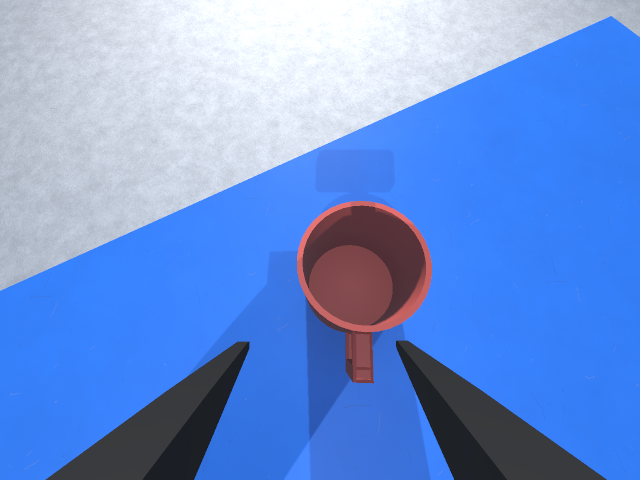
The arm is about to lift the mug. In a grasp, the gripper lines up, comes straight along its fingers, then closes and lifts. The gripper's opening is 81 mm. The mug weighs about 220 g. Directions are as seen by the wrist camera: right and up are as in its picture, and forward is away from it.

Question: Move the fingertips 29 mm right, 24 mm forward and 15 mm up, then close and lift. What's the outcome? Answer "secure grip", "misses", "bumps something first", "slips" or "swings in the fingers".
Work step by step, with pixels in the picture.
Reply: Open fingertips: (303, 307) and (430, 306)
Their height above the table: 69 mm
Way in: clear.
The fingers overlap it by 21 mm from their tips.
Width at the pads: 63 mm
Once gripped, the pads press on it head-on.
Weight: about 220 g
Center of mass: (354, 285)
The pads can hold that.
Answer: secure grip

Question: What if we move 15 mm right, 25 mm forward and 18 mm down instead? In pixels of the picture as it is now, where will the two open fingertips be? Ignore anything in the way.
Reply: (282, 358) and (409, 357)

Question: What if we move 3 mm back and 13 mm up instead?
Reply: (247, 322) and (397, 322)
